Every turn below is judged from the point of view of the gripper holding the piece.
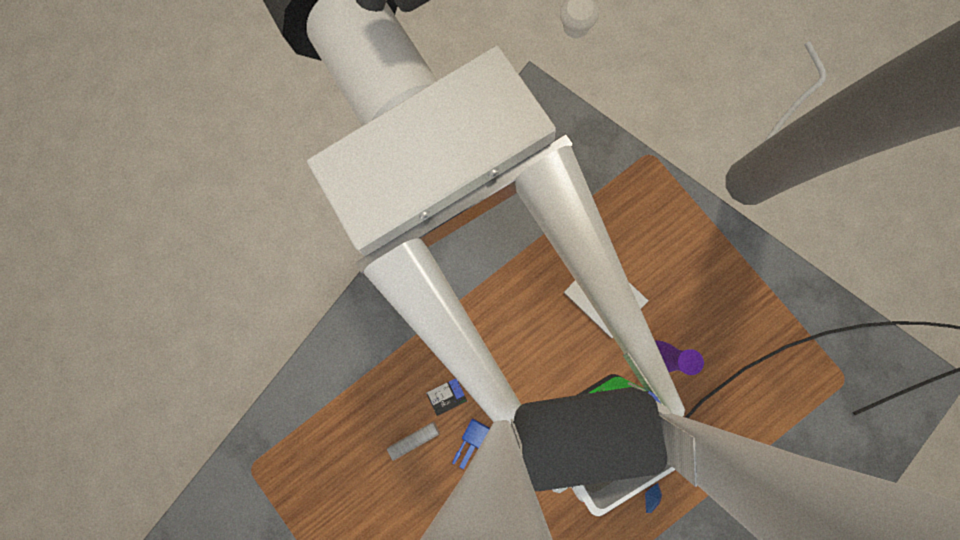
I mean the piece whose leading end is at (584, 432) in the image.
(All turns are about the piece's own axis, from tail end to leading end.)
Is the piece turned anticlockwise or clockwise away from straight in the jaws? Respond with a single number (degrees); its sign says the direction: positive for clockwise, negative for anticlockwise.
-7
